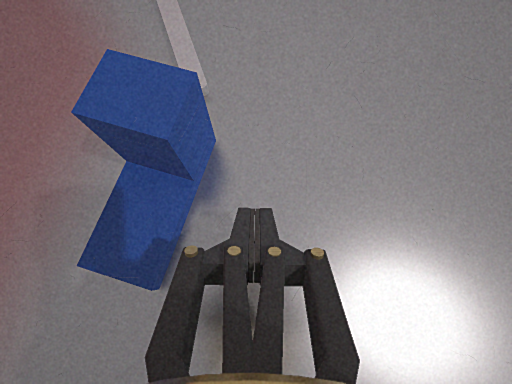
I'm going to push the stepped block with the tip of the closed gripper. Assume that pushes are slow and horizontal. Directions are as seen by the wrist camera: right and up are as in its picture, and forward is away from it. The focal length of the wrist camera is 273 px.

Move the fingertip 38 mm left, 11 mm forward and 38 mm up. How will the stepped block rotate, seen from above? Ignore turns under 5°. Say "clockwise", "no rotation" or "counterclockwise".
counterclockwise
